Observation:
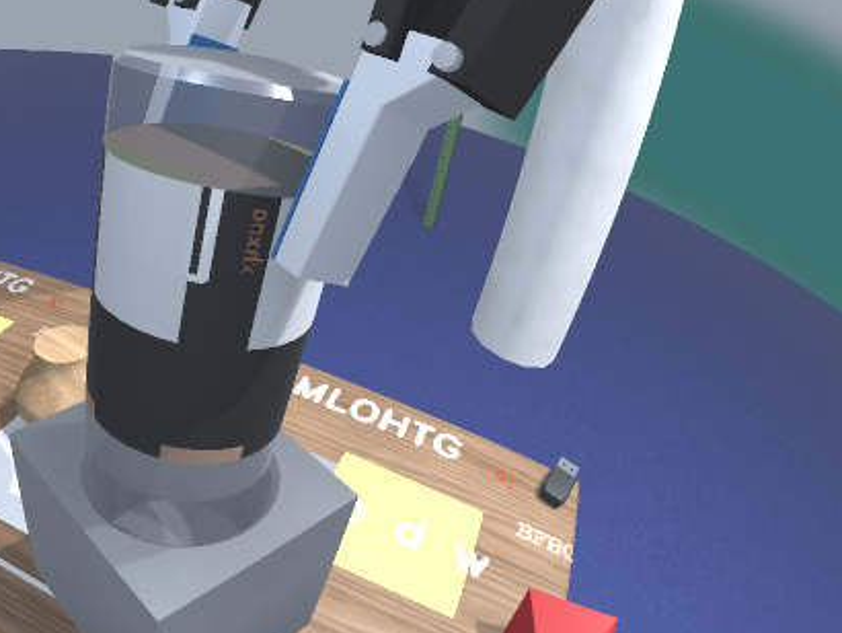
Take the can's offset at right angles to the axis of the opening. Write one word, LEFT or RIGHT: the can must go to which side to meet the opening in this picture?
RIGHT
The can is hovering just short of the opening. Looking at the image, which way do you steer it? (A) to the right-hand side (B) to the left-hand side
A
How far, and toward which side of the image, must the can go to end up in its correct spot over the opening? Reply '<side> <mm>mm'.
right 1mm
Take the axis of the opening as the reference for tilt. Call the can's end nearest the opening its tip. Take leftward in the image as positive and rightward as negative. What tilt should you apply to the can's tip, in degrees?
-5°
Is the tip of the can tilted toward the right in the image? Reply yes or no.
no
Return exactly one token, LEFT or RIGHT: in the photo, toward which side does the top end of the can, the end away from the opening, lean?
RIGHT
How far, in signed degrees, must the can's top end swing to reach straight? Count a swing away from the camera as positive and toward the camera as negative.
-2°
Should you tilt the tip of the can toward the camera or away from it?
away
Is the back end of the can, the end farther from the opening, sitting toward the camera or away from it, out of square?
Away from it
